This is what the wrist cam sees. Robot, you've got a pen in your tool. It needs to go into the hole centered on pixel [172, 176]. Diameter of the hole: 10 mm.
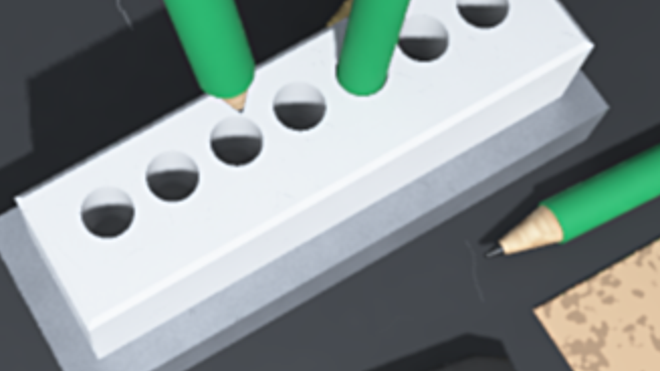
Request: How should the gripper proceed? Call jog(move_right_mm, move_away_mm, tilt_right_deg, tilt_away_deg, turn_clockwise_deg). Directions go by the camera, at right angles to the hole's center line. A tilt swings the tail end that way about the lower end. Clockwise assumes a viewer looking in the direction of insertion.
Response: jog(-11.8, -3.5, 10, -2, 0)
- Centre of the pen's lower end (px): (241, 111)
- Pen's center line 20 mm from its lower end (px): (222, 61)
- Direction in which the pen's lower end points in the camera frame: [0.22, 0.43, 0.87]
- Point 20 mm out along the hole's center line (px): (170, 140)
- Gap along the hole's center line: 25 mm
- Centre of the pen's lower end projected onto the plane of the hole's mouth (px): (237, 159)
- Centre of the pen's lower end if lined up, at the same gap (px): (169, 129)
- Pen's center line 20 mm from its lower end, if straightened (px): (244, 65)
